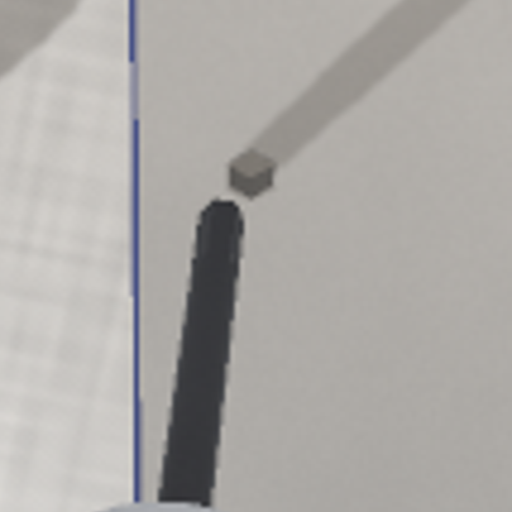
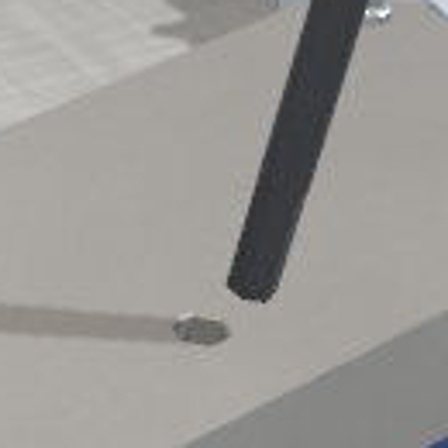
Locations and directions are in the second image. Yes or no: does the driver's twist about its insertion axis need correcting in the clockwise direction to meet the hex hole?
Yes
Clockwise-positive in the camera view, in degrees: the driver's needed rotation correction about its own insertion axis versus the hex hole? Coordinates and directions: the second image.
20°
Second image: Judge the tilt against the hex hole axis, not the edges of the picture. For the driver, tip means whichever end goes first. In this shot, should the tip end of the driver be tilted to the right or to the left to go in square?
It should be tilted to the right.
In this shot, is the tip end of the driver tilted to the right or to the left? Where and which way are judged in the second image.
It's tilted to the left.
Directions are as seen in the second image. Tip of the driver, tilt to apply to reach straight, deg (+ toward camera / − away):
-2°
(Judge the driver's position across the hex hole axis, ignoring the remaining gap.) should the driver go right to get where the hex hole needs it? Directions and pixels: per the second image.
no
